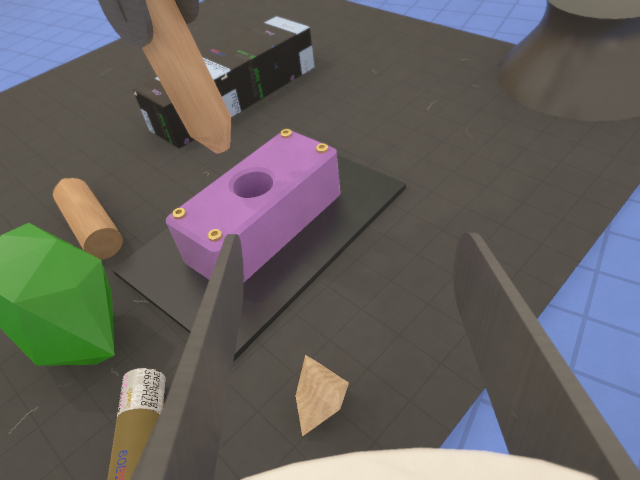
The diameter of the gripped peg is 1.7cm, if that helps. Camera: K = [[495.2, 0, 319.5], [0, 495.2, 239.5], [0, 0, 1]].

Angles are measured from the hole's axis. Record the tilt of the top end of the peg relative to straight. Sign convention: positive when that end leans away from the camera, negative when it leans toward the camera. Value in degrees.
14°

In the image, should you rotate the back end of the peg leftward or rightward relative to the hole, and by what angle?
Rightward, 11°

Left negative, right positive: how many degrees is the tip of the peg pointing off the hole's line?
11°

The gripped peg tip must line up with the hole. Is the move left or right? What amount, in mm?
Right, 7.9 mm

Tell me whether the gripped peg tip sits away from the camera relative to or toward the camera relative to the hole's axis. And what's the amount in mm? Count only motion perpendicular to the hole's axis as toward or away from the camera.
Toward, 2.3 mm
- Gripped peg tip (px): [222, 149]
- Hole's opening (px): [252, 181]
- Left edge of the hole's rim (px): [232, 187]
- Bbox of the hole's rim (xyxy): [232, 169, 272, 195]
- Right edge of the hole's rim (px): [272, 176]
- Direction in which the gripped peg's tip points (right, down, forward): [0.34, 0.77, 0.54]
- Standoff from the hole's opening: 20.9 mm
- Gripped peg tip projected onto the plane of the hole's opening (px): [234, 190]
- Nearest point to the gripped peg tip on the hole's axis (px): [241, 141]
